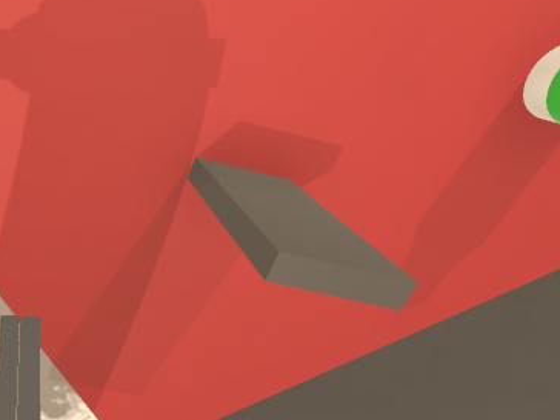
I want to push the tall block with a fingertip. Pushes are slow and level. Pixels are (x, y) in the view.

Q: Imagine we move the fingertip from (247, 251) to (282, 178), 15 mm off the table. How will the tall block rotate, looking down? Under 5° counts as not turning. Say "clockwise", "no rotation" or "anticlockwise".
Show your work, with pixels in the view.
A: In the view, it goes mostly up.
The center of mass is at (279, 220). Projected to the push's height, it's at (247, 187).
The push's line passes right of the center of mass.
Pushing up, right of the center of mass, turns it counterclockwise.
Answer: anticlockwise
